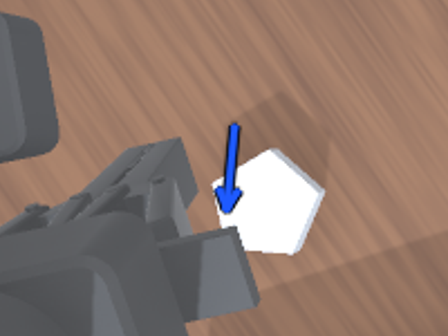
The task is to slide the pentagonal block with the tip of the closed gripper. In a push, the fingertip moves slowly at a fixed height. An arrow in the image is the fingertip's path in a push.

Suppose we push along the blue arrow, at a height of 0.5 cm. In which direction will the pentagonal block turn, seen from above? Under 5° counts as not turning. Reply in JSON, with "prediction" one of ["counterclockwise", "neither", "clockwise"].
{"prediction": "counterclockwise"}
